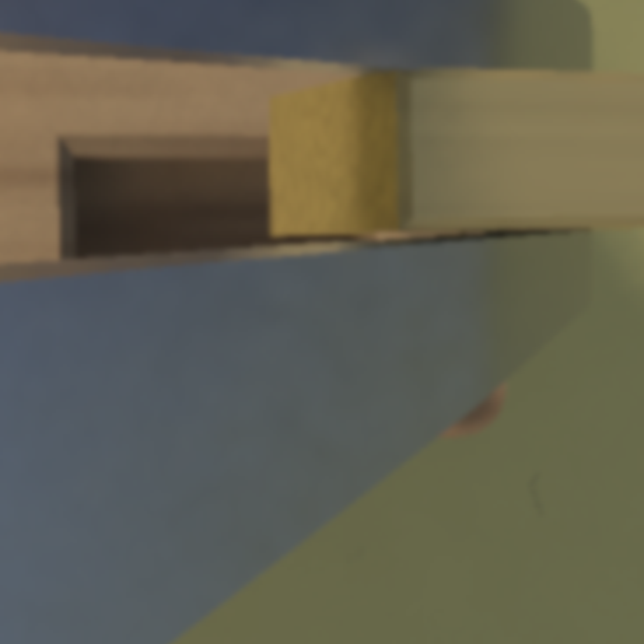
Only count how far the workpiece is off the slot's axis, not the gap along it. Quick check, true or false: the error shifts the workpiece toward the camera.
False
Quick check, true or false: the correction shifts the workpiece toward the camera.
True
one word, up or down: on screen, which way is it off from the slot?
up
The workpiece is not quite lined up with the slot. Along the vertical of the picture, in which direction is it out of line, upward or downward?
Upward
